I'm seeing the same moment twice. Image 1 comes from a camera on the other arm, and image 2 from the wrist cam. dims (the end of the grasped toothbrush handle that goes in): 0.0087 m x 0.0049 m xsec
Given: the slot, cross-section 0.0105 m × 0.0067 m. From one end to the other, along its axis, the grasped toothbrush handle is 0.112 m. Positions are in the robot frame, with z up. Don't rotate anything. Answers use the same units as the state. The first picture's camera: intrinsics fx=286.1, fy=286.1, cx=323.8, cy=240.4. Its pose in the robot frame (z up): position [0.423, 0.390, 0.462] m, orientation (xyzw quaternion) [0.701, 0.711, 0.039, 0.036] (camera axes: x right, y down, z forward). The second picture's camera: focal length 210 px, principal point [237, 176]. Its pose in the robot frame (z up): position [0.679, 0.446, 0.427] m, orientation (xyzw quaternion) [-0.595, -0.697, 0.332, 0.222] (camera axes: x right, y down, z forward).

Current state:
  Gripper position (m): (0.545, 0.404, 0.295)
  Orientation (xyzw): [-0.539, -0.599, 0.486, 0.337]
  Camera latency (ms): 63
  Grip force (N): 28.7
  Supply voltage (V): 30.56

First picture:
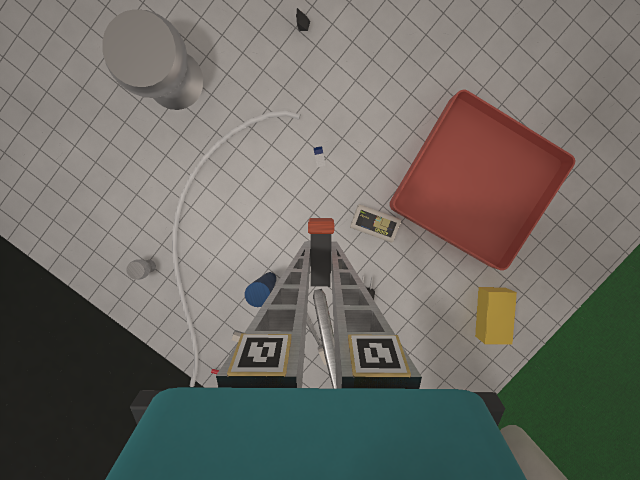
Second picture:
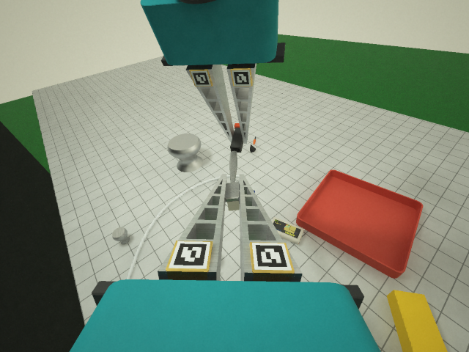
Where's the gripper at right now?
(0.545, 0.404, 0.295)
